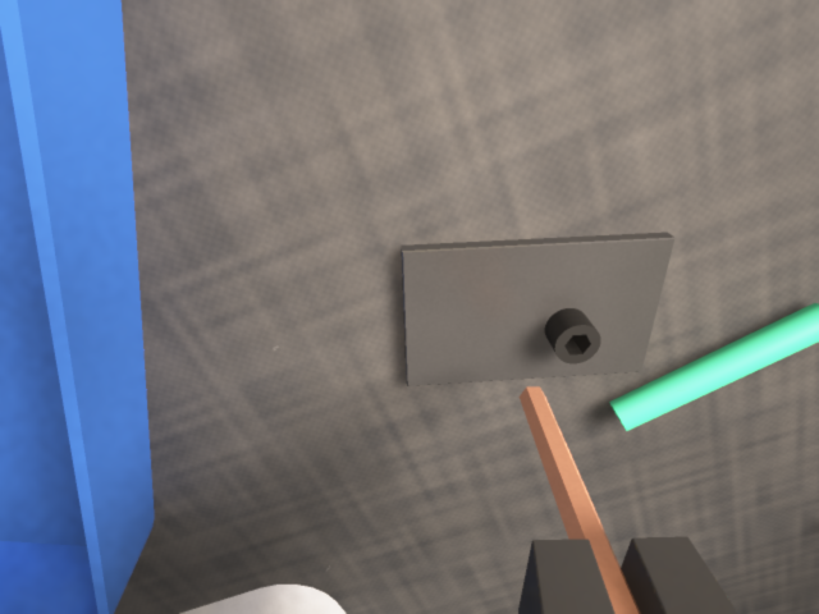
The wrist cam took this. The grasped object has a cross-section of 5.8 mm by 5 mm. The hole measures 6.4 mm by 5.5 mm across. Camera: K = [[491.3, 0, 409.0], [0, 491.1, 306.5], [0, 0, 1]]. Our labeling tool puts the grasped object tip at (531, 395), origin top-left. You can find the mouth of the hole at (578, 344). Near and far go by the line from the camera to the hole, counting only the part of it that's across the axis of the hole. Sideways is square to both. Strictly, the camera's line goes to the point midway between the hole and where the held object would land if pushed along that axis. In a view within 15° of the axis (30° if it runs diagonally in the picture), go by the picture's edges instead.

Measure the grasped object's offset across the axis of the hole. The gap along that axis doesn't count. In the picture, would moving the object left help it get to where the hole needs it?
No
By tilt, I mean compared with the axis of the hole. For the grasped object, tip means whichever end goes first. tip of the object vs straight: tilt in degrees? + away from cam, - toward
+7°
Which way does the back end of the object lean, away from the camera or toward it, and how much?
Toward the camera, 7 degrees.
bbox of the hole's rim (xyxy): [565, 334, 590, 355]
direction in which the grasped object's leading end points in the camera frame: [0.01, -0.39, 0.92]
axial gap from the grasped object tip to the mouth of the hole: 9.2 mm
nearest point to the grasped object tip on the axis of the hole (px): (593, 368)
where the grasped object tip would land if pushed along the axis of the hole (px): (520, 371)
